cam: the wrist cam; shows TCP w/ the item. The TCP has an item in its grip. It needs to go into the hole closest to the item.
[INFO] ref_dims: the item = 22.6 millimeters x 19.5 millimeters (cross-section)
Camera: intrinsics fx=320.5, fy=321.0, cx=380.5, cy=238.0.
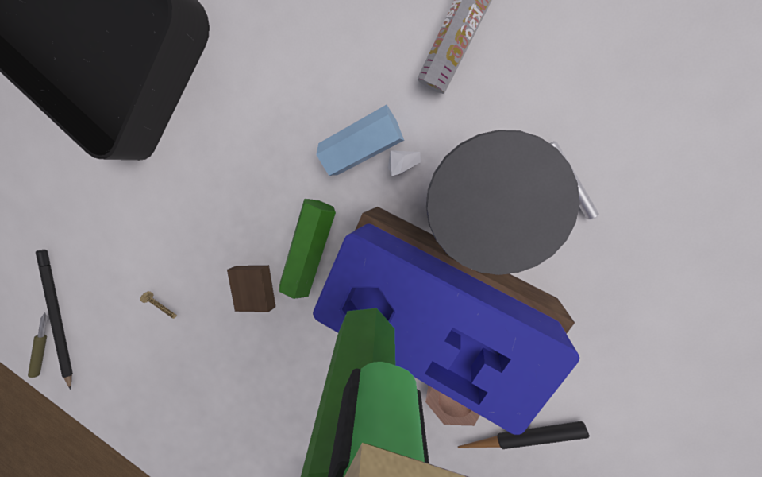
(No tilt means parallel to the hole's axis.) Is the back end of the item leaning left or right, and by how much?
Right, 13°
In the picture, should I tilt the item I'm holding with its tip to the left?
No
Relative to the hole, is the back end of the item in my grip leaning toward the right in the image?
Yes
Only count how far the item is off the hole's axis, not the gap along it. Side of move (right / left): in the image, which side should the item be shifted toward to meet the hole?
Left
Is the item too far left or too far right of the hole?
right
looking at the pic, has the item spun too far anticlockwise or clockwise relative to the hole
anticlockwise
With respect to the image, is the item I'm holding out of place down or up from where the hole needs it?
up
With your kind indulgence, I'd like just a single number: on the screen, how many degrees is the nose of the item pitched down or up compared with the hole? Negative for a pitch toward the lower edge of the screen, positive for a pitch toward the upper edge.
+6°
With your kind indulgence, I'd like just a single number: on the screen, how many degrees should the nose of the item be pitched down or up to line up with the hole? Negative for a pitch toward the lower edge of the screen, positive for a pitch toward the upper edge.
-6°
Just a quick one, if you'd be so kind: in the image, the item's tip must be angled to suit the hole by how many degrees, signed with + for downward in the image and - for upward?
+6°
